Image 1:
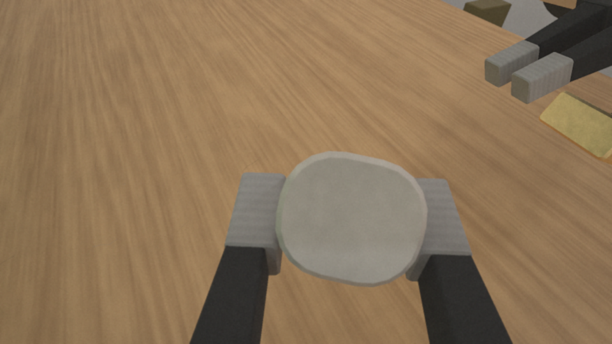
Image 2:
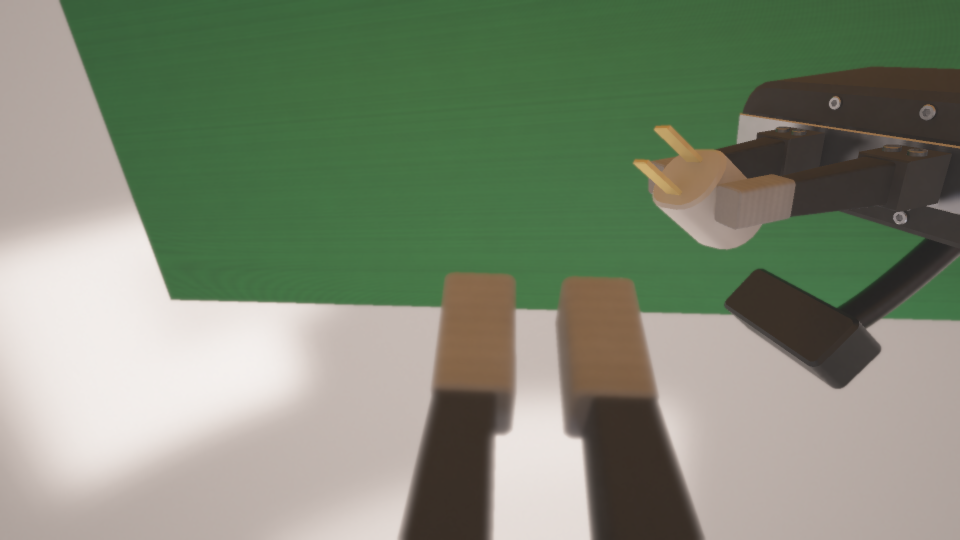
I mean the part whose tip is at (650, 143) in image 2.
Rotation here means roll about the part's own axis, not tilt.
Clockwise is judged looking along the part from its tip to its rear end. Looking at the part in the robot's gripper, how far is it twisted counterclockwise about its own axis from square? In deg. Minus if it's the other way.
+10
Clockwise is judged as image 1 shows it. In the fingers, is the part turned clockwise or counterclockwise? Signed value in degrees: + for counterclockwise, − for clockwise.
-10
